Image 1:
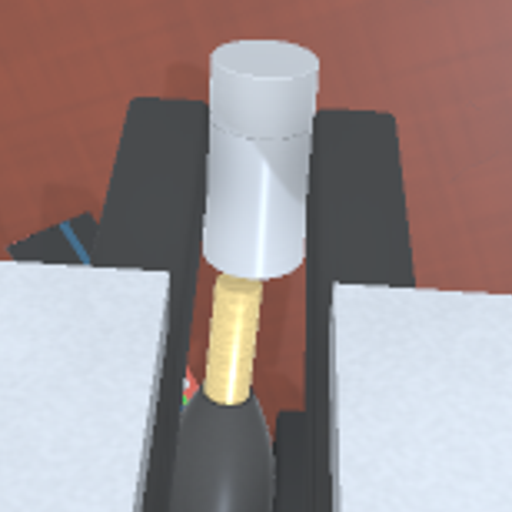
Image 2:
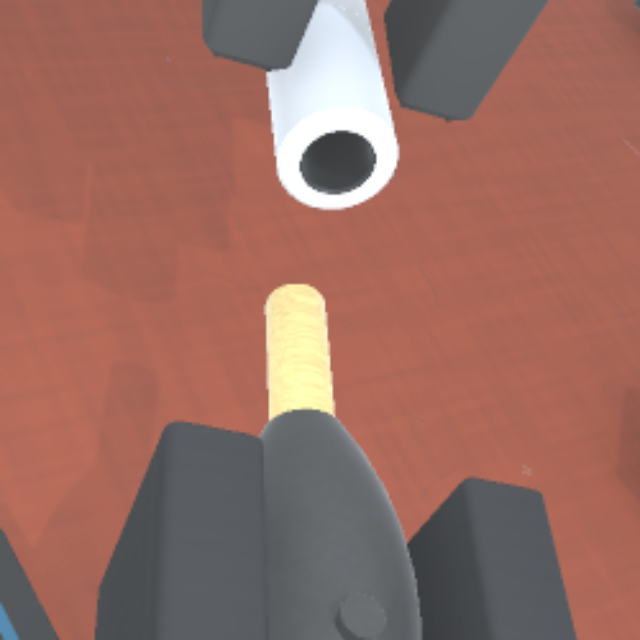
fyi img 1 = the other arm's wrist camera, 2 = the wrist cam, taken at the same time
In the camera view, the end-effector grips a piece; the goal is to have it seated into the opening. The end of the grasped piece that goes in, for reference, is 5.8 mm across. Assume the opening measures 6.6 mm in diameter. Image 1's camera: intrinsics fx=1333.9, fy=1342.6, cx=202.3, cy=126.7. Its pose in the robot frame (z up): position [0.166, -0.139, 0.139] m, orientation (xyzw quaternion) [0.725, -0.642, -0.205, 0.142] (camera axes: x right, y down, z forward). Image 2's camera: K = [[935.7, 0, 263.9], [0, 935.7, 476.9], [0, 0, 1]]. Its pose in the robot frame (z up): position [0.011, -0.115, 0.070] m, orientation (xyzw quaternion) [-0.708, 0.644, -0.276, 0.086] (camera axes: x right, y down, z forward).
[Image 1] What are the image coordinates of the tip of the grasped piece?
[239, 281]
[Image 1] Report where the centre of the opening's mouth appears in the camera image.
[252, 255]
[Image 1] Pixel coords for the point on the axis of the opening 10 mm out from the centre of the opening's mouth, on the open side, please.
[248, 330]
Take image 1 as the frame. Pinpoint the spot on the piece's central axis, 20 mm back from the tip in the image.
[223, 417]
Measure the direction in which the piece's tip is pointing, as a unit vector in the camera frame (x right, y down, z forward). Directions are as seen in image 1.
[0.09, -0.92, -0.39]
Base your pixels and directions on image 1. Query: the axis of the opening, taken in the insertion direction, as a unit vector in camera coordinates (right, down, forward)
[0.04, -0.91, -0.40]
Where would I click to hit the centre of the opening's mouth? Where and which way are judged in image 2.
[337, 163]
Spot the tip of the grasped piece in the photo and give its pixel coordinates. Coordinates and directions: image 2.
[295, 304]
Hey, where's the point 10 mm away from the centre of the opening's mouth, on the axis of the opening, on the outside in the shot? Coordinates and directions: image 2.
[350, 236]
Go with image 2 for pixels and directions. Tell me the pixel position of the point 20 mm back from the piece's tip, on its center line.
[305, 471]
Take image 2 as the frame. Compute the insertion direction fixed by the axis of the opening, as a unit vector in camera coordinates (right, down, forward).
[-0.06, -0.83, 0.55]
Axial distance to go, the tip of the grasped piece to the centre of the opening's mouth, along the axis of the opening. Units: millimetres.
9 mm
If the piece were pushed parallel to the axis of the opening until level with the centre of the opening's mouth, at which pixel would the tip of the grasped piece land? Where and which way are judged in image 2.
[287, 238]
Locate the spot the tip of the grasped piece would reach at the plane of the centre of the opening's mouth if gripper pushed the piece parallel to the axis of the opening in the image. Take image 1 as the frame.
[243, 214]
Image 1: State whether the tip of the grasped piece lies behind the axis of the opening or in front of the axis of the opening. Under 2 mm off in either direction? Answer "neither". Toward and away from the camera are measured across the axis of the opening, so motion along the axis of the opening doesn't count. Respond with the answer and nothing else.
behind
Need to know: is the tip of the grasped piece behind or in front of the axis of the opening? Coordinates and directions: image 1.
behind
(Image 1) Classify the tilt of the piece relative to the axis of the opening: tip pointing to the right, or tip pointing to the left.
right
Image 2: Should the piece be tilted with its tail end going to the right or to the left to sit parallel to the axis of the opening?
right
